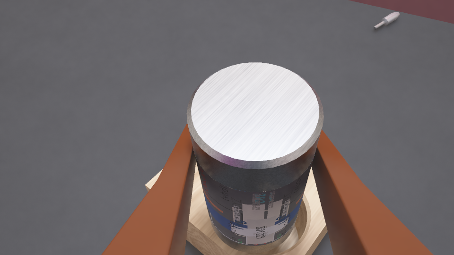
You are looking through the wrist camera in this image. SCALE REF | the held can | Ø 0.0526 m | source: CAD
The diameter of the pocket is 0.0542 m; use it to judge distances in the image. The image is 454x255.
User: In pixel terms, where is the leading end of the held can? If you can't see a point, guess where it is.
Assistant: [252, 210]
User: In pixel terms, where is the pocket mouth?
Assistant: [263, 210]
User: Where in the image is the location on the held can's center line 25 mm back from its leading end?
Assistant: [252, 191]
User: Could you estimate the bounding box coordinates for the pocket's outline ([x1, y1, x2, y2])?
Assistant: [220, 173, 307, 253]
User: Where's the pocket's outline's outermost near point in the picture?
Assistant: [260, 253]
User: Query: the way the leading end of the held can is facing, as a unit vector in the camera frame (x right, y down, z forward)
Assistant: [0.05, 0.59, 0.80]
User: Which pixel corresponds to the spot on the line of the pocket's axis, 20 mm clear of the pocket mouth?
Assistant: [265, 194]
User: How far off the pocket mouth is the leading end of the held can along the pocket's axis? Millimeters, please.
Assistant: 6.5 mm
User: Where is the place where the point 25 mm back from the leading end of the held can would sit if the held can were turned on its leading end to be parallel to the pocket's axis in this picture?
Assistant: [253, 189]
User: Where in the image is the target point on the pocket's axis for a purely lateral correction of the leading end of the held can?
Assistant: [264, 205]
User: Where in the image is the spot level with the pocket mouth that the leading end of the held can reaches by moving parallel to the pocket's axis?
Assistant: [252, 215]
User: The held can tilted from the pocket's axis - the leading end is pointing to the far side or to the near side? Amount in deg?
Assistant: 3° to the far side
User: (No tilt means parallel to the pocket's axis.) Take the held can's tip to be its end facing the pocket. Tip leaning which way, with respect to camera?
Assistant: Away from the camera.
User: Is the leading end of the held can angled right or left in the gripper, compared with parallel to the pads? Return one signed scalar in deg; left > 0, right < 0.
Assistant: -2
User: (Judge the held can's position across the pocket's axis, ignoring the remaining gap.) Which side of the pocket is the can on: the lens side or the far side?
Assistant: the lens side
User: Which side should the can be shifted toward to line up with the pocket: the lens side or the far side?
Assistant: the far side
